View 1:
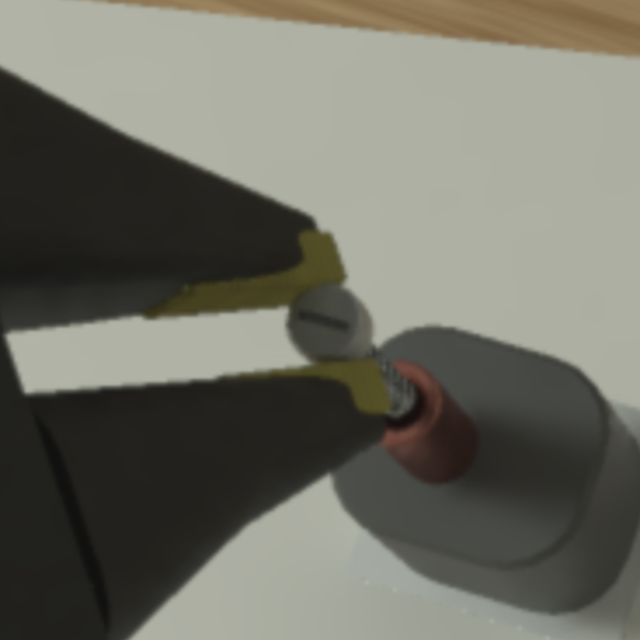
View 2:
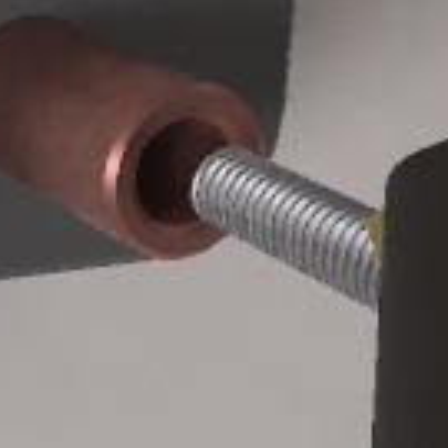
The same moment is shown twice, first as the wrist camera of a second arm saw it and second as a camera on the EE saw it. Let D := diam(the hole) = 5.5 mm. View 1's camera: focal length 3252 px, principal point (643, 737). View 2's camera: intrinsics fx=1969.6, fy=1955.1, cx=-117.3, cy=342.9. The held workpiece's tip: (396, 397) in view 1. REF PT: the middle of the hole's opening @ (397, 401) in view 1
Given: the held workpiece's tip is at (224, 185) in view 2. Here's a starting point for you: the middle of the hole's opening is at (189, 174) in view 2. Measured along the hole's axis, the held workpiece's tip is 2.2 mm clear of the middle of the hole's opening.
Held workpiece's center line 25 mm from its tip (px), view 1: (328, 325)
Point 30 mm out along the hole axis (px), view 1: (314, 316)
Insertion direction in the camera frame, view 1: [0.18, 0.17, 0.97]
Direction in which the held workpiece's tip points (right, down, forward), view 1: [0.18, 0.17, 0.97]
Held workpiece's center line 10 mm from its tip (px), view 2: (351, 247)
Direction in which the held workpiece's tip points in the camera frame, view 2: [-0.40, -0.34, 0.85]
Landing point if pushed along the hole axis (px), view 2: (199, 172)
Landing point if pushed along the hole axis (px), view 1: (402, 402)

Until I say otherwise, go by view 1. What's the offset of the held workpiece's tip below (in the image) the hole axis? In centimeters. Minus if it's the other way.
0.0
